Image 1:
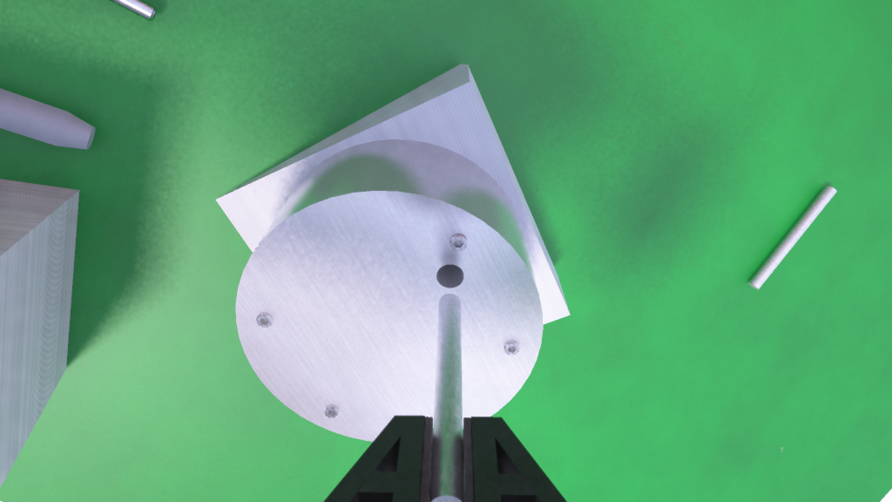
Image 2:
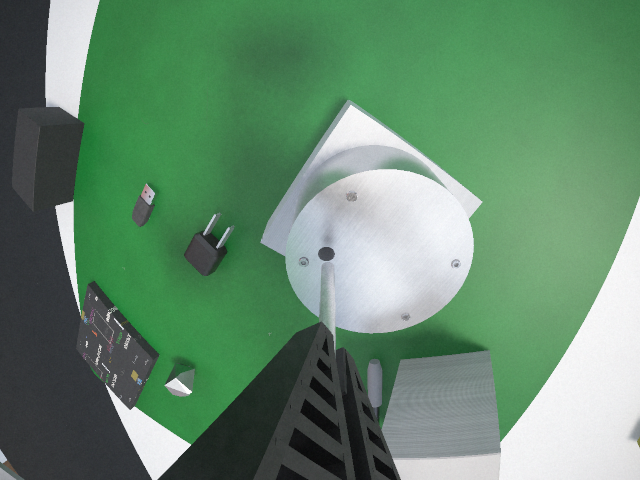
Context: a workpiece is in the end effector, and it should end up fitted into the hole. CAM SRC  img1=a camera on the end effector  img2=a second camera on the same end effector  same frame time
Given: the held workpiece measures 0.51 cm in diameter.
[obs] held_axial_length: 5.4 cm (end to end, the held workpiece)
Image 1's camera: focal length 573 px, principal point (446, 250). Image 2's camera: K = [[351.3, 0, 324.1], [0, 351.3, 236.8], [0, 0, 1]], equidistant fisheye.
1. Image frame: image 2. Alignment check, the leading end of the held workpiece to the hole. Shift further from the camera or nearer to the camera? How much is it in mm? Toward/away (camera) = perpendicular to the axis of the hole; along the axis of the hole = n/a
0 mm
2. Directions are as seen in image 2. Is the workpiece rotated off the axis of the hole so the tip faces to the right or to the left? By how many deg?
0°
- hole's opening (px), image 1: (450, 276)
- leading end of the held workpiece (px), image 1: (449, 302)
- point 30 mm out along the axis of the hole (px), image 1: (449, 352)
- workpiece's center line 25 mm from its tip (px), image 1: (448, 374)
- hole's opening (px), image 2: (326, 254)
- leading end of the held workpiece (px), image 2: (327, 267)
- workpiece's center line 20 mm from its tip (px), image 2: (327, 300)
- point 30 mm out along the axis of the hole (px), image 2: (325, 300)
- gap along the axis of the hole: 11 mm
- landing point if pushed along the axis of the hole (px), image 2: (328, 253)
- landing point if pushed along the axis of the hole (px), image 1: (450, 279)
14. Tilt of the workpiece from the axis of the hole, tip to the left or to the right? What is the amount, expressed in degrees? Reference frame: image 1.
0°
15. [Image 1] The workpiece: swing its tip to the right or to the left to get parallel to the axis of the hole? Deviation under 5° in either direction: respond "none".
none
